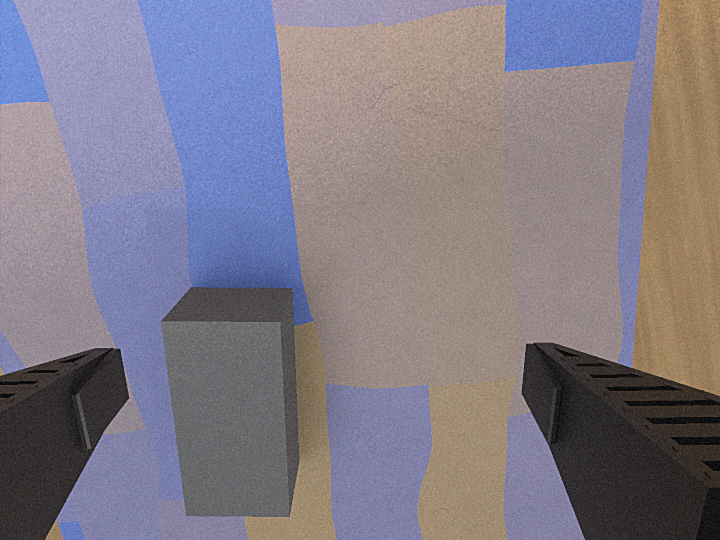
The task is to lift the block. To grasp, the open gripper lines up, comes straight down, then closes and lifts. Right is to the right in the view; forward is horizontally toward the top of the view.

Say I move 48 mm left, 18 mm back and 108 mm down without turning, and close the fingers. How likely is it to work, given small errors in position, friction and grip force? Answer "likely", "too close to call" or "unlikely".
too close to call
